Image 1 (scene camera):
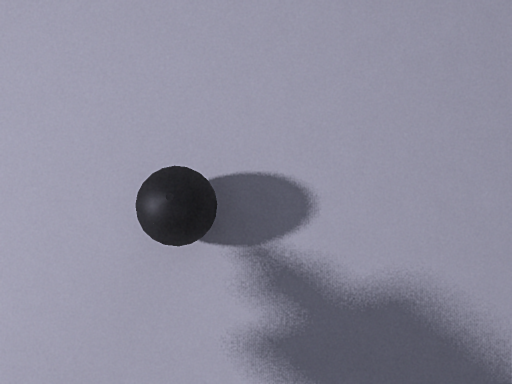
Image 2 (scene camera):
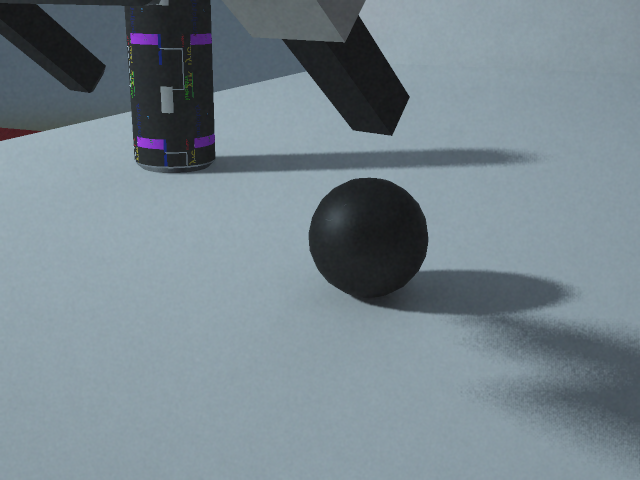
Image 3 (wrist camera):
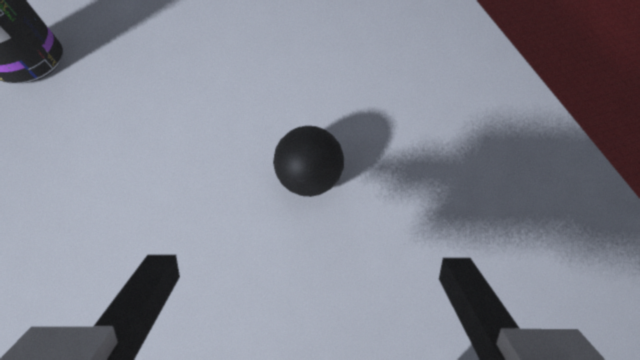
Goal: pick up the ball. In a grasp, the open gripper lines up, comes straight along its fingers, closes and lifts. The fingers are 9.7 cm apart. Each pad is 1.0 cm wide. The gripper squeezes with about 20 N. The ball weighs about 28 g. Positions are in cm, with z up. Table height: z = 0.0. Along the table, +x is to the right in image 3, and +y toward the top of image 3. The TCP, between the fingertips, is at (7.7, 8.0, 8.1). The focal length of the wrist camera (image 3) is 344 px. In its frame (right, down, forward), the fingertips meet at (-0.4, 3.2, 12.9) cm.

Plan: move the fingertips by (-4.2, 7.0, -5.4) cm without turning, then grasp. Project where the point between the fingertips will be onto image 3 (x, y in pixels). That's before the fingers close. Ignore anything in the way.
(243, 168)

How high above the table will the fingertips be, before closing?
2.7 cm

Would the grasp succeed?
No
